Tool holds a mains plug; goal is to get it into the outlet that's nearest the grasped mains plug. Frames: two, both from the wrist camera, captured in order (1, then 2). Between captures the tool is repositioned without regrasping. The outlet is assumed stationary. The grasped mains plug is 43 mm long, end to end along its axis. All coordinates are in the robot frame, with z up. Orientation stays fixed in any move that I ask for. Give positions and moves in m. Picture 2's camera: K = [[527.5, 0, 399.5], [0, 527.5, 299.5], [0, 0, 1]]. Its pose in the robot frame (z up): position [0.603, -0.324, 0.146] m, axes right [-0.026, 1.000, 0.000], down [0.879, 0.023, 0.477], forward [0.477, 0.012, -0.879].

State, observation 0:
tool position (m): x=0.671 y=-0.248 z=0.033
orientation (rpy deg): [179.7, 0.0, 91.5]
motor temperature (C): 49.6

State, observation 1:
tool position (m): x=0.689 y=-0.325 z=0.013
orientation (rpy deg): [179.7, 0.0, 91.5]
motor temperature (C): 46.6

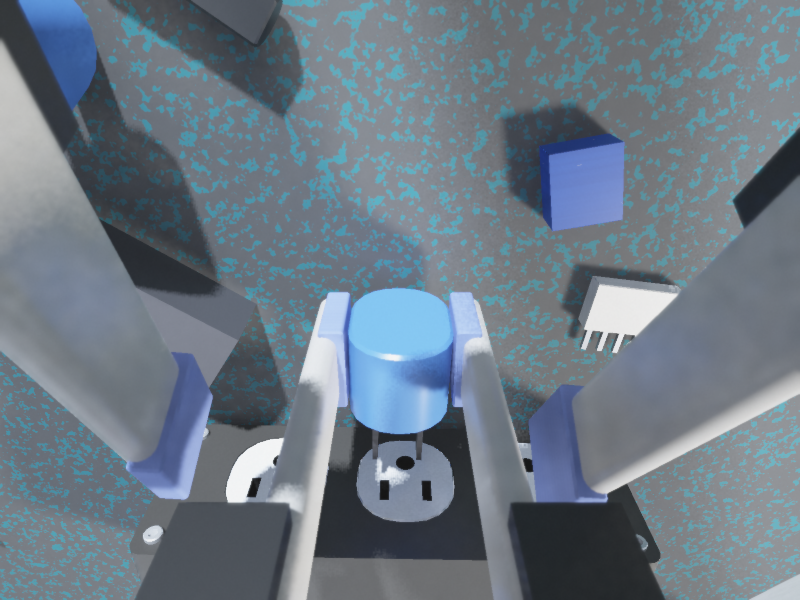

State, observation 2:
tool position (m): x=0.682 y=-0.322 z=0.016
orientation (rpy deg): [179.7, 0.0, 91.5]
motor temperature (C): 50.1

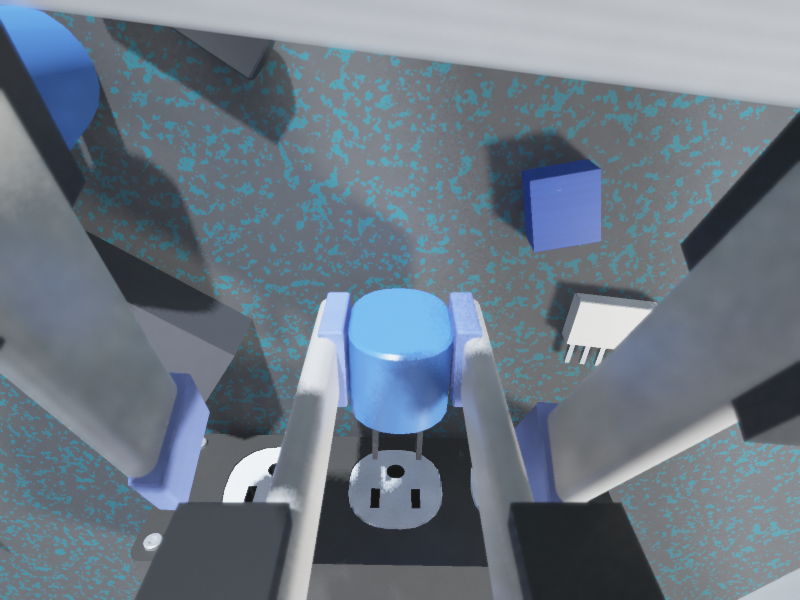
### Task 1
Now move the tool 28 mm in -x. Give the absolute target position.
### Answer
x=0.654 y=-0.322 z=0.016

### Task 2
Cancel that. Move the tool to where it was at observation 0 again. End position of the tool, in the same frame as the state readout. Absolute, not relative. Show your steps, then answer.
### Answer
Now at x=0.682 y=-0.322 z=0.016
Move by x=-0.011 y=0.074 z=0.017
x: 0.682 - 0.011 = 0.671
y: -0.322 + 0.074 = -0.248
z: 0.016 + 0.017 = 0.033
So: x=0.671 y=-0.248 z=0.033

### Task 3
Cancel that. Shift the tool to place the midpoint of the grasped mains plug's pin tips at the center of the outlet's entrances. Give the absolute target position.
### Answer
x=0.701 y=-0.322 z=0.016
